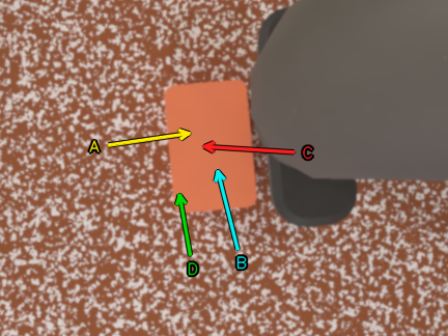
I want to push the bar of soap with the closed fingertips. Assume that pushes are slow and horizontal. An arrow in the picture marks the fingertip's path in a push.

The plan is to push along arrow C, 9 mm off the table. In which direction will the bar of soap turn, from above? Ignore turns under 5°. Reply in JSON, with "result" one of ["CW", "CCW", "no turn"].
{"result": "no turn"}
